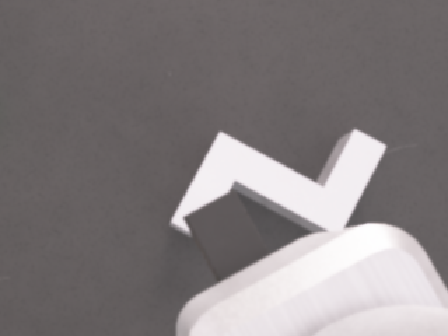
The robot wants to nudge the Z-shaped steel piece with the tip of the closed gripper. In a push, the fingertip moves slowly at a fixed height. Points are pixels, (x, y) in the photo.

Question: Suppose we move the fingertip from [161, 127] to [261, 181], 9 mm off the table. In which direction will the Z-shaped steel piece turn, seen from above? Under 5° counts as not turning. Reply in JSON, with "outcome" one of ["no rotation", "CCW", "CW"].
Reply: {"outcome": "no rotation"}
